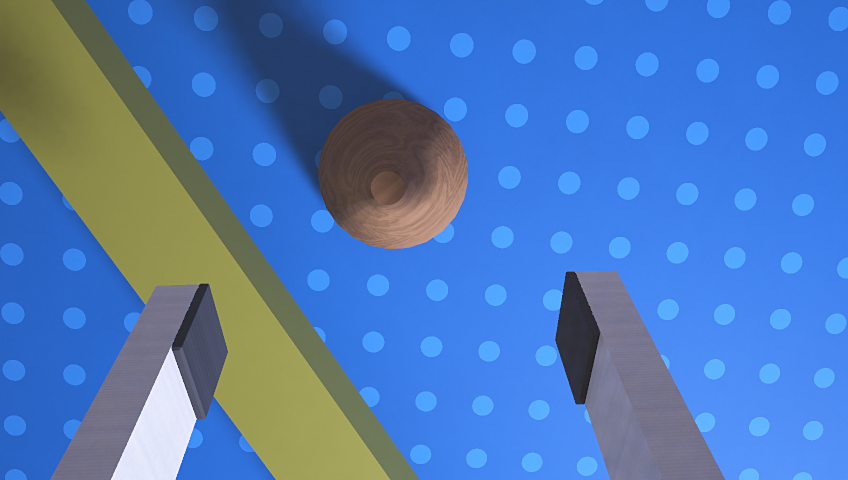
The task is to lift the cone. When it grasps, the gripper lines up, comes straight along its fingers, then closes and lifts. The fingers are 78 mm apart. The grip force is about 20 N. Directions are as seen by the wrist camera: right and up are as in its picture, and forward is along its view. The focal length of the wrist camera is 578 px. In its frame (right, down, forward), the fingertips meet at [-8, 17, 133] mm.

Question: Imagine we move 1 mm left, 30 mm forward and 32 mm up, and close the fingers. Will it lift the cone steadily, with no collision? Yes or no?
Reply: Yes

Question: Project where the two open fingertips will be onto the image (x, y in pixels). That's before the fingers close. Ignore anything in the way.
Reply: [253, 189] and [530, 181]
